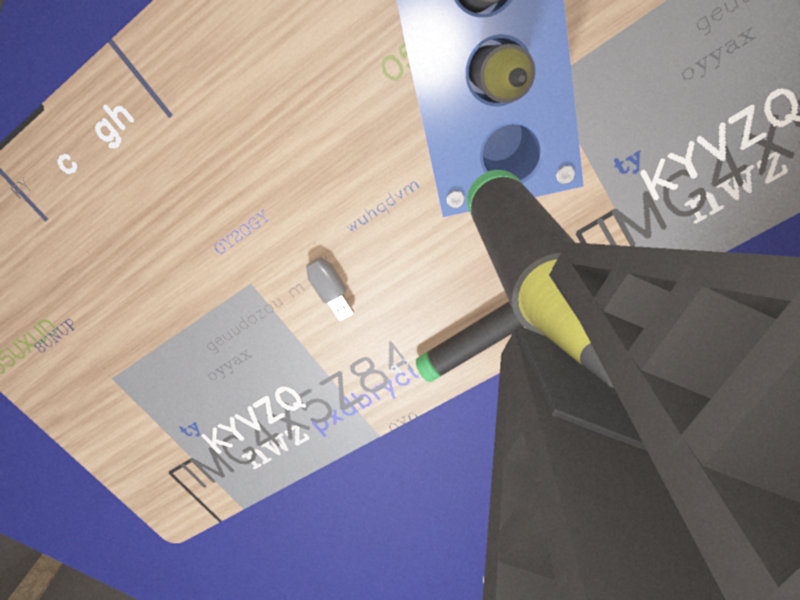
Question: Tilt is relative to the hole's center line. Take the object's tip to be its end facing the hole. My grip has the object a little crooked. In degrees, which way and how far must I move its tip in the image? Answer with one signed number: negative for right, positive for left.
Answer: -3°
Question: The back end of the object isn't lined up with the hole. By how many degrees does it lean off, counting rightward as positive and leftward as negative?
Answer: +3°
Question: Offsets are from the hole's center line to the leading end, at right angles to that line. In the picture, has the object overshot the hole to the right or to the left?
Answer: It has overshot to the left.
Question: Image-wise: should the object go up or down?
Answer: Up
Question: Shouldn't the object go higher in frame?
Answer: Yes
